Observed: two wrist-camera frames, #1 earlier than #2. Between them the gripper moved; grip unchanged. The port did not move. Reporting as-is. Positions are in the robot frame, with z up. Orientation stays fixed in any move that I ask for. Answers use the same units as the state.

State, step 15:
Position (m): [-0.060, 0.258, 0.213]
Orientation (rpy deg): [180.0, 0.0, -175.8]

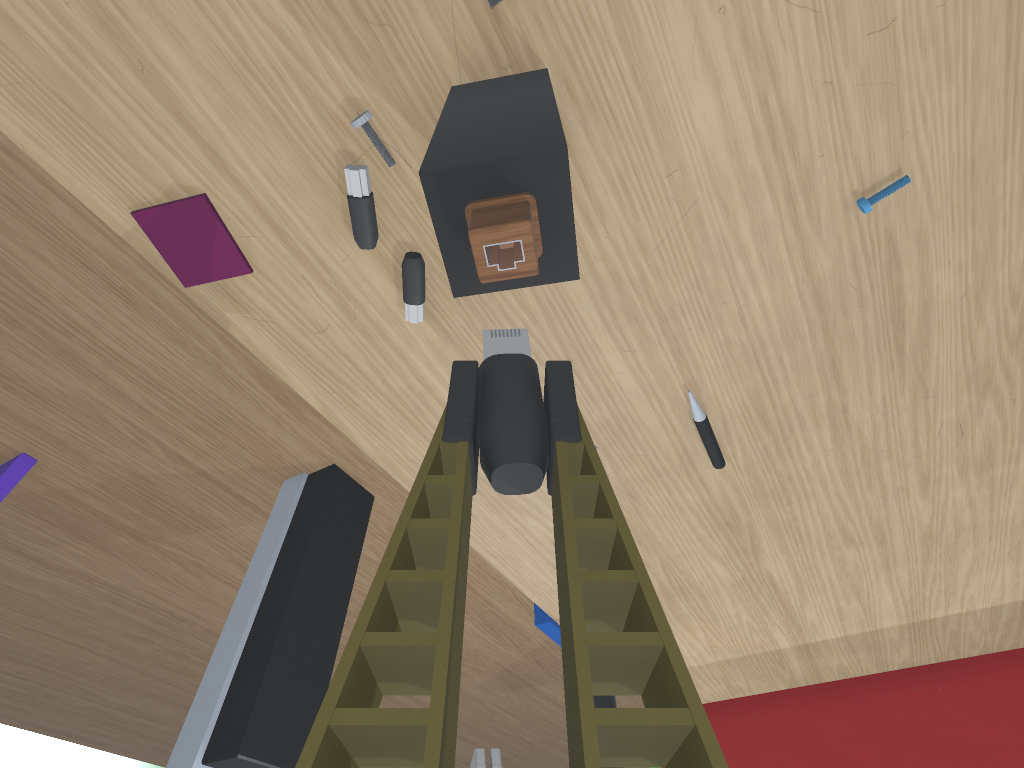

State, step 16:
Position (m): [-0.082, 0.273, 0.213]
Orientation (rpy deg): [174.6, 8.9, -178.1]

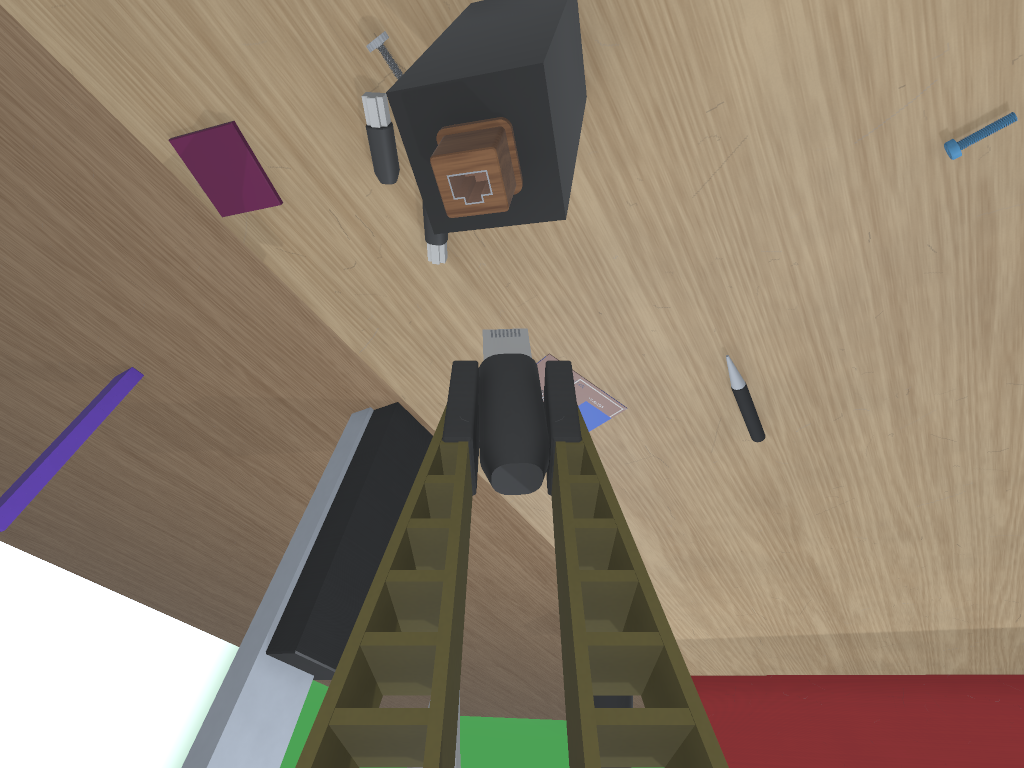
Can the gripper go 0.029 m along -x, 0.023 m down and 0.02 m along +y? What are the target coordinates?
[-0.111, 0.293, 0.190]

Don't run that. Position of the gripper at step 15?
[-0.060, 0.258, 0.213]
